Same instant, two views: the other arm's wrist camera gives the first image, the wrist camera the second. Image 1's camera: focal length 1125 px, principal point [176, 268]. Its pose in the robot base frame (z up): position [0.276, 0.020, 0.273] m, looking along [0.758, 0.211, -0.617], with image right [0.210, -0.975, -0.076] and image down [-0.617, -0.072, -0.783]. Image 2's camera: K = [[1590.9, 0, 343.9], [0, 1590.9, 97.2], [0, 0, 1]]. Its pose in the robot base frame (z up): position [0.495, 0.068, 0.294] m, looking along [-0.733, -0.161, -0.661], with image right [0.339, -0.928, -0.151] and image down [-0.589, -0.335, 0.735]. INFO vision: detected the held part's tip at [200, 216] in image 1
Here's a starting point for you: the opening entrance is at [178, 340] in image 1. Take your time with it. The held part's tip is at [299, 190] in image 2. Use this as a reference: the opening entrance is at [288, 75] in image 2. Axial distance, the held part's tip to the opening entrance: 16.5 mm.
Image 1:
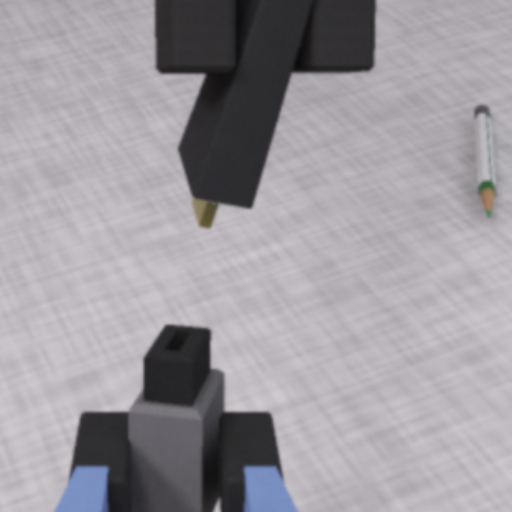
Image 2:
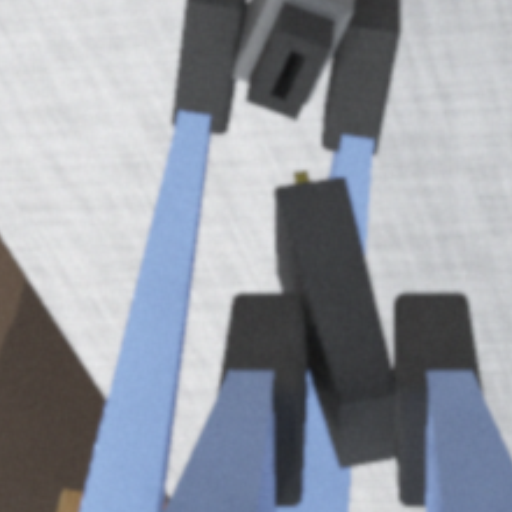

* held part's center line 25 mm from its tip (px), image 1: [271, 5]
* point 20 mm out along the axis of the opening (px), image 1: [177, 178]
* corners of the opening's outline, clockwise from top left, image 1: [176, 330], [191, 331], [179, 351], [164, 349]
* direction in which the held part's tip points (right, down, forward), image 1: [-0.28, 0.83, 0.48]
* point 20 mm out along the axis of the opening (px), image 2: [274, 182]
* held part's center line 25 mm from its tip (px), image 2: [358, 395]
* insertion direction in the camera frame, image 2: [0.03, -0.51, 0.86]
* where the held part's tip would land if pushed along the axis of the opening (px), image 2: [309, 102]
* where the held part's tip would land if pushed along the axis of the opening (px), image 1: [200, 350]
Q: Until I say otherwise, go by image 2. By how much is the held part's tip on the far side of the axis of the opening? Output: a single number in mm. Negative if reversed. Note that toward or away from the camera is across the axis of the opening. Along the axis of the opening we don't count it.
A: +3.0
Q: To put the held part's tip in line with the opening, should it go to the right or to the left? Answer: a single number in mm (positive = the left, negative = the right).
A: +2.5
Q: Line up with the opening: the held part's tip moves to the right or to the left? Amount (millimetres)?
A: left, 2.5 mm
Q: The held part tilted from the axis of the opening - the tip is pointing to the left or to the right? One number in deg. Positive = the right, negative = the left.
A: -16
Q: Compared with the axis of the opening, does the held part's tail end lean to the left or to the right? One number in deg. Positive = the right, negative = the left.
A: +16
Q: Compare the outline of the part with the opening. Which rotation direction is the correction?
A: Clockwise
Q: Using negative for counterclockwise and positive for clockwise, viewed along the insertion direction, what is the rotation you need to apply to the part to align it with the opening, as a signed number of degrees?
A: +23°
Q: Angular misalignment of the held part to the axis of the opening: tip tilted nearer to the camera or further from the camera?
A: nearer
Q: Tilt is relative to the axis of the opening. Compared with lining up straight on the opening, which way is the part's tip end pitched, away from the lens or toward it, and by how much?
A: Toward the lens, 10°
